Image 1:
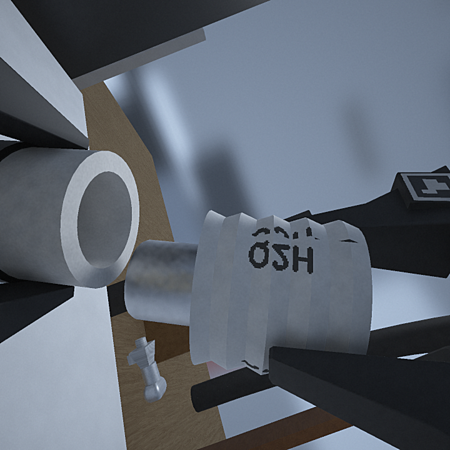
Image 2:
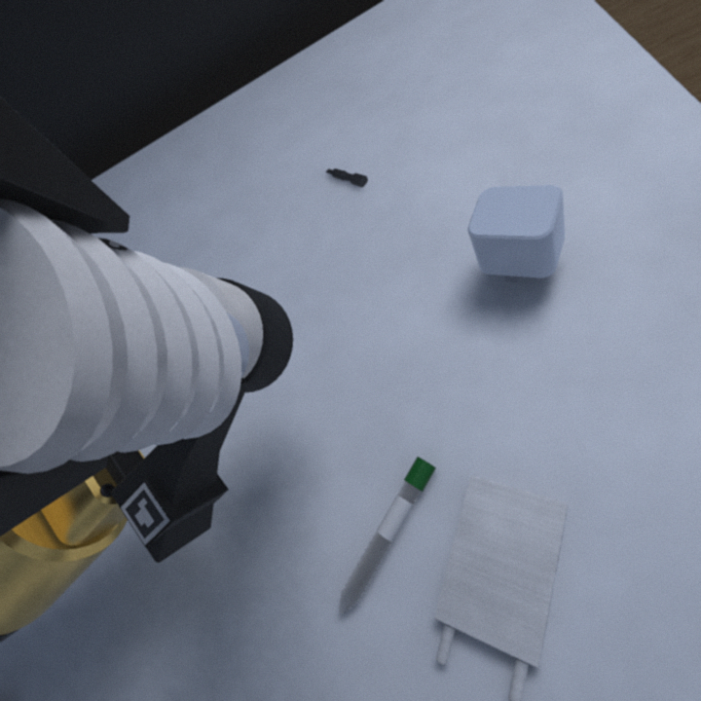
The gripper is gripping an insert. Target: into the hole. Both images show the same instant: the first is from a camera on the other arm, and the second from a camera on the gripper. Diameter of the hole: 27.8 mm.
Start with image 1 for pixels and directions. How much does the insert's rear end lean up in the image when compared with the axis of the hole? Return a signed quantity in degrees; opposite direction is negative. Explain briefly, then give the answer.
Tip at (142, 278)
50 mm back along its center line: (305, 296)
If it were straight, that would be at (306, 297)
The difference has a component of 1.1 px up in the image
At about 3.53 px/mm, that's 1.1 / 3.53 = 0.3 mm
Its rear end leans asin(0.3 / 50) = 0° that way
So: 0
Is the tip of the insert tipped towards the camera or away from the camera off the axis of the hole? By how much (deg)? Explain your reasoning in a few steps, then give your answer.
If it were straight, the insert would be seen about 67° from end-on
It's seen about 68° from end-on
Its rear end leans 68 - 67 = 1° away from the camera, so its tip points towards the camera
So: towards, 1°
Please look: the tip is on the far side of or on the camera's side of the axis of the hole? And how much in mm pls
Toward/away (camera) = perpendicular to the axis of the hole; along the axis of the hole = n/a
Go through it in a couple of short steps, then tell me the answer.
Image 1: tip at (142, 278), hole at (109, 220)
Image 2: tip at (210, 352), hole at (174, 330)
Let g be the gap along the axis, d the offset away from image 1's camera, and s the offset downward in image 1
s ≈ 16.2 mm
In image 1 it looks 11.2 mm out along the axis: 0.86 g + 0.5 d - 0.05 s = 11.2
In image 2 it looks -10.2 mm out along the axis: 0.59 g - 0.58 d - 0.56 s = -10.2
Solving: g = 8.1 mm, d = 10.1 mm
So: far side, 10.1 mm
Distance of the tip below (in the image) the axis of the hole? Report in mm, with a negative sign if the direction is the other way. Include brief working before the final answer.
Tip at (142, 278), hole at (109, 220)
Gap along the axis ≈ 8.0 mm
Pushed straight in, it lands at (118, 275)
Its miss has a component of 53.8 px down in the image
Scale that way ≈ 3.33 px/mm
Offset = 53.8 / 3.33 = 16.2 mm
So: 16.2
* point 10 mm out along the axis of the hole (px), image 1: (141, 223)
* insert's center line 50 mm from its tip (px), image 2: (46, 335)
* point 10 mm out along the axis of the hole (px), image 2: (151, 326)
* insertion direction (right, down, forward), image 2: [0.24, 0.05, 0.97]
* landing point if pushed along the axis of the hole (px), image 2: (225, 354)
